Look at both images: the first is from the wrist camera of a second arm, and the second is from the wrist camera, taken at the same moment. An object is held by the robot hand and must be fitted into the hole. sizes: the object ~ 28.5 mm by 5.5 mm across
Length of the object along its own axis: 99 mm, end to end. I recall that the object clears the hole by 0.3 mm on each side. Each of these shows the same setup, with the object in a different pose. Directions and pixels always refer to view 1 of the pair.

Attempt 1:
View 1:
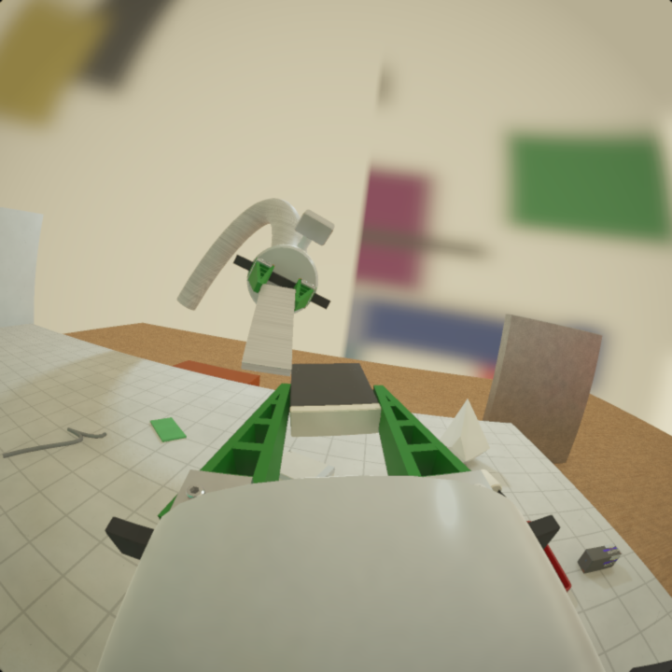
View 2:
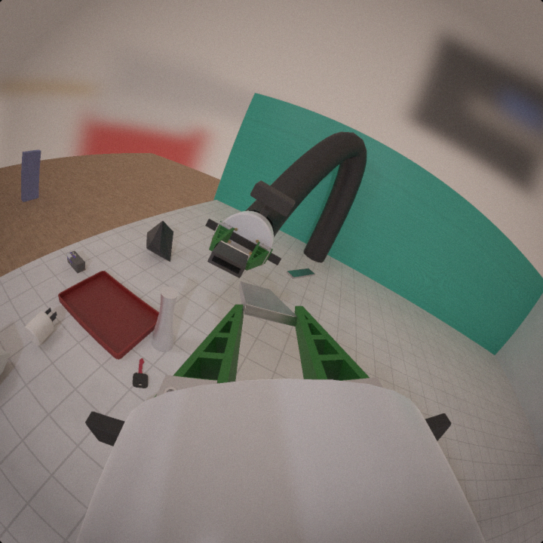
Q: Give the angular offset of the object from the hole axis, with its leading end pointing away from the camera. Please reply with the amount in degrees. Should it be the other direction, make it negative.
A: +17
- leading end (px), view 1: [266, 369]
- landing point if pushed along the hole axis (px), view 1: [263, 380]
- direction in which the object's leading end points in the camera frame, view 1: [0.09, 0.59, -0.80]

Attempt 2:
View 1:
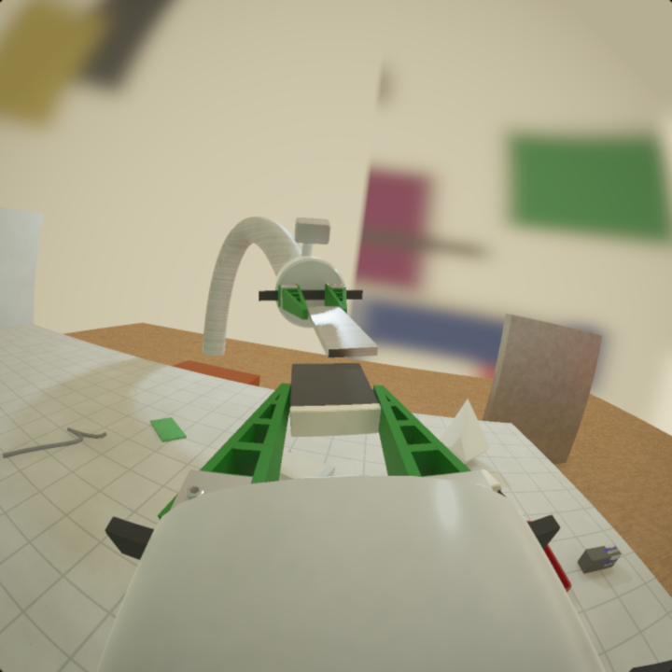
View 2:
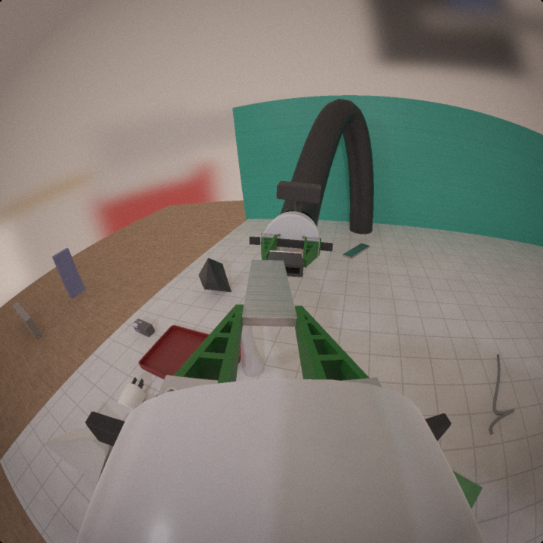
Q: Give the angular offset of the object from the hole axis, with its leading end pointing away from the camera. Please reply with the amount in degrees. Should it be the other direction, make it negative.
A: +2
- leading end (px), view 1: [353, 352]
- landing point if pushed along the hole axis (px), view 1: [356, 358]
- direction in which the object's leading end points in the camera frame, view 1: [0.21, 0.32, -0.92]

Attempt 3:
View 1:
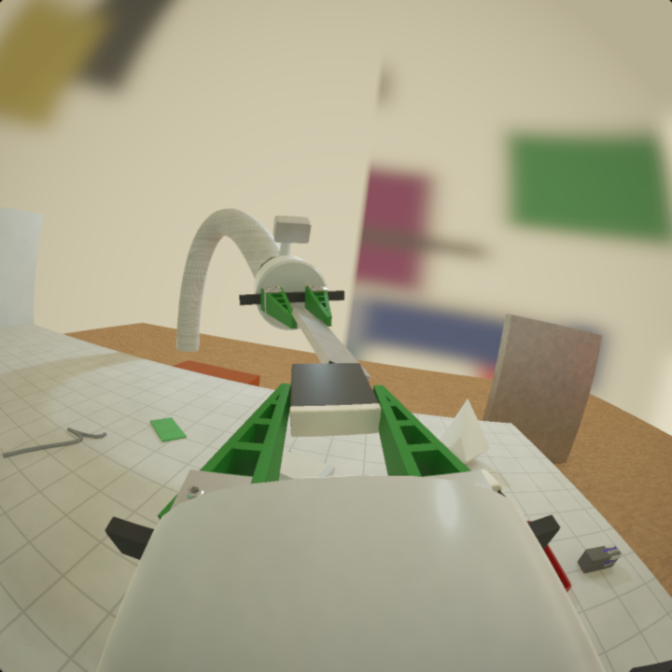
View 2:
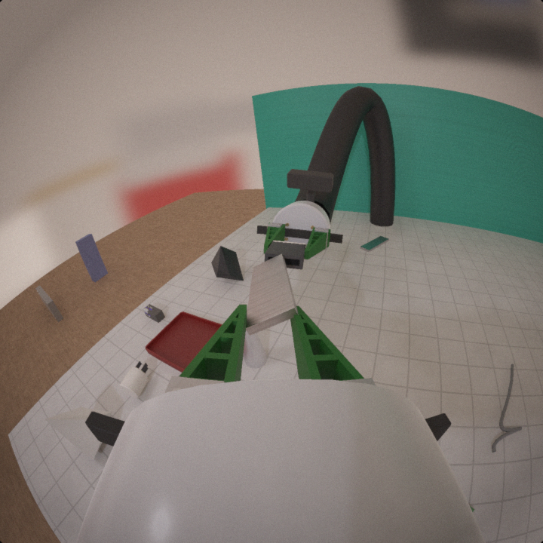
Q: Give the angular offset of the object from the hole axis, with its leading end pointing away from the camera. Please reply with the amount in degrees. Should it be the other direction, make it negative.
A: +6
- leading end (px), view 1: [349, 373]
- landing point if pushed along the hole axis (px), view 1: [350, 376]
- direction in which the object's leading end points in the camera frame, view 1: [0.31, 0.36, -0.88]

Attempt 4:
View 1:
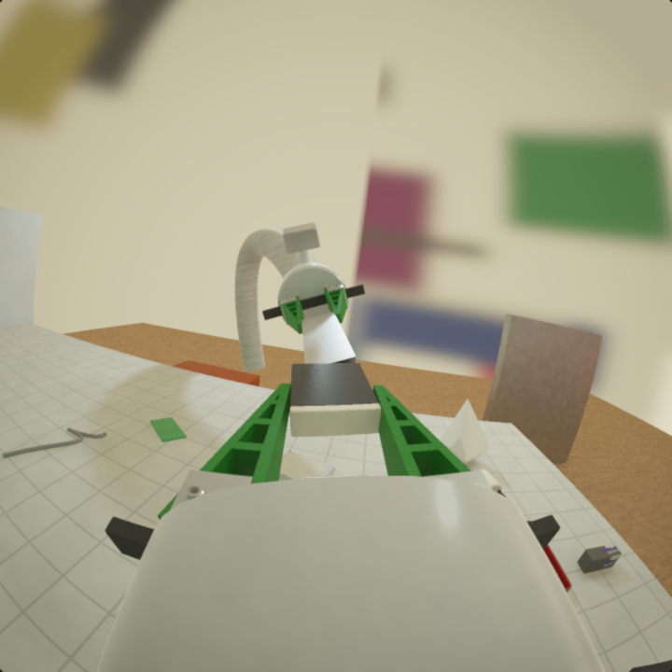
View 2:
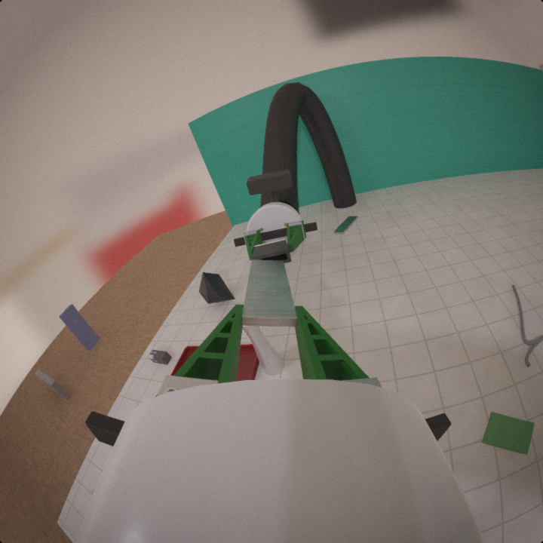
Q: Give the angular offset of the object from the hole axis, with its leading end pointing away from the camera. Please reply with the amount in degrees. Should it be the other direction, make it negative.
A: 0
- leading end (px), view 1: [331, 367]
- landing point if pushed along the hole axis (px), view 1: [333, 373]
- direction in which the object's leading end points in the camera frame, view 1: [0.13, 0.32, -0.94]

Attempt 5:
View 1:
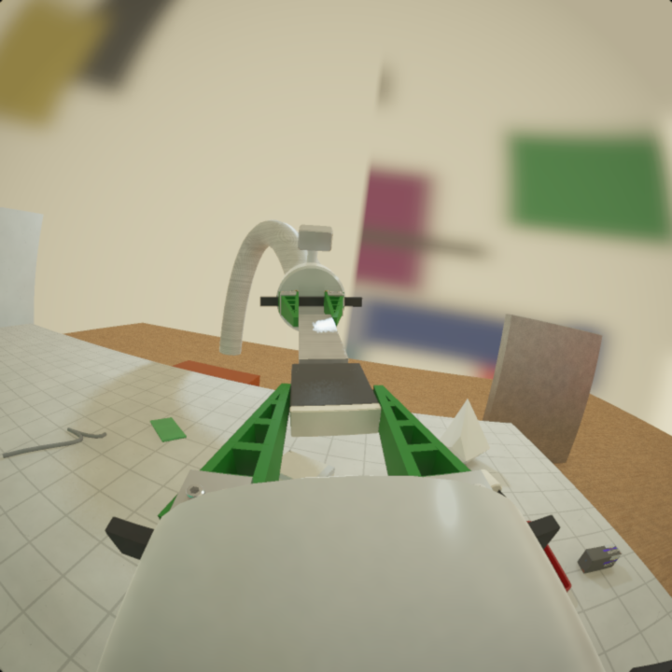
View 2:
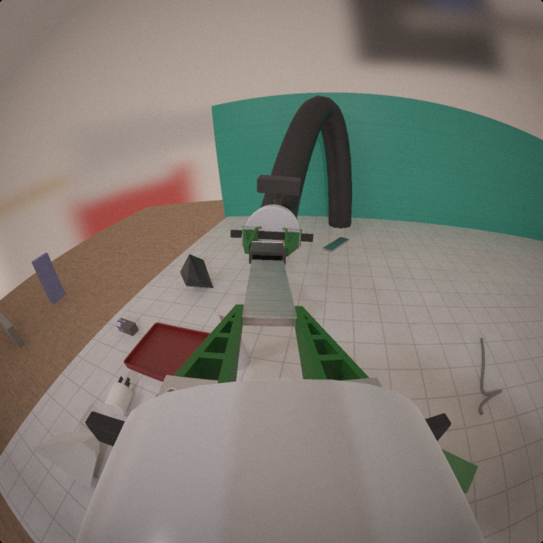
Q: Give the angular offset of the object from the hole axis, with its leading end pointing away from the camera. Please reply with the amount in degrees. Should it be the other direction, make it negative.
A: 0
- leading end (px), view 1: [323, 363]
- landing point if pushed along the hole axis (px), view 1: [325, 374]
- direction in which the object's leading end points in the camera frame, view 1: [0.12, 0.32, -0.94]
